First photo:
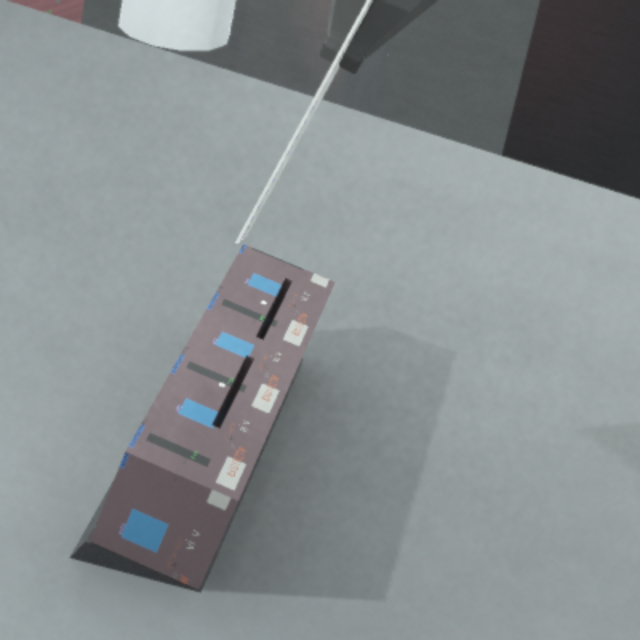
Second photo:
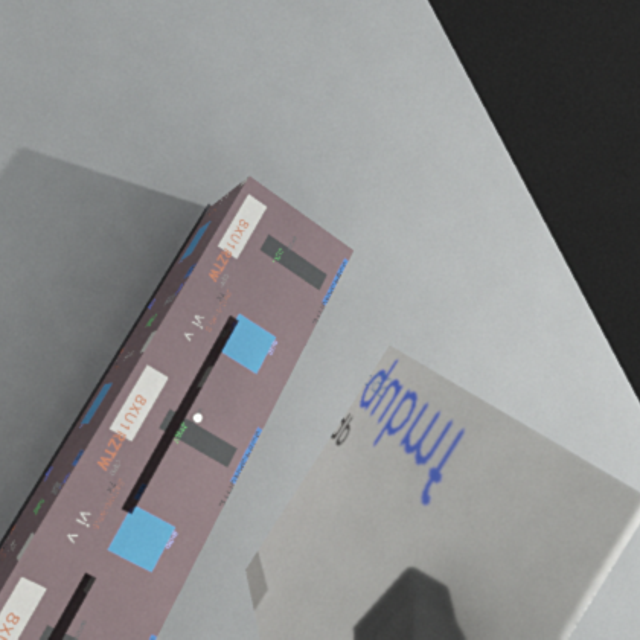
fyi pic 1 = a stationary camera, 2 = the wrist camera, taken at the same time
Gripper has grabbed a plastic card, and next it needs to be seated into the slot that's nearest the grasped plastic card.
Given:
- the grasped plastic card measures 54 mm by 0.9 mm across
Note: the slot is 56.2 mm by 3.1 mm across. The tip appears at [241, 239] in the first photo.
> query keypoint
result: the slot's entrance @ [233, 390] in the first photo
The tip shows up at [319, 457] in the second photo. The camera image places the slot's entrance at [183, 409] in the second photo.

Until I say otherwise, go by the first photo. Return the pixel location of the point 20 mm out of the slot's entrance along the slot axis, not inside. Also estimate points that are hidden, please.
[254, 341]

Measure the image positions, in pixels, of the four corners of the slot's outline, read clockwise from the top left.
[246, 355], [254, 358], [220, 428], [211, 425]

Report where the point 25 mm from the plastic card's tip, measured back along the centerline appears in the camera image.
[278, 170]

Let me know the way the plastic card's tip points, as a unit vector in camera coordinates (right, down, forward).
[-0.45, 0.86, 0.24]

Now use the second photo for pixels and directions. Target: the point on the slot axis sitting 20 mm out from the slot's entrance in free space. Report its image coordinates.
[207, 408]

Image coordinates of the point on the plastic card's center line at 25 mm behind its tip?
[347, 503]

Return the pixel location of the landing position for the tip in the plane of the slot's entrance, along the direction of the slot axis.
[233, 449]

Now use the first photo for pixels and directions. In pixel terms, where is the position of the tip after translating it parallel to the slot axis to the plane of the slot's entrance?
[188, 367]

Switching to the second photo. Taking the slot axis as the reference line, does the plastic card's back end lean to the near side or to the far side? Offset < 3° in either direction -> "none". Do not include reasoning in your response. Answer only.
near side

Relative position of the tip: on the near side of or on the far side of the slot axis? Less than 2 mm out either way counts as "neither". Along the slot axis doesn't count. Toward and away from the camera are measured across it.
far side

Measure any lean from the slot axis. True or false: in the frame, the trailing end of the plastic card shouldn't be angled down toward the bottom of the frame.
True

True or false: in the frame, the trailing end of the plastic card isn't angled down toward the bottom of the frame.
False
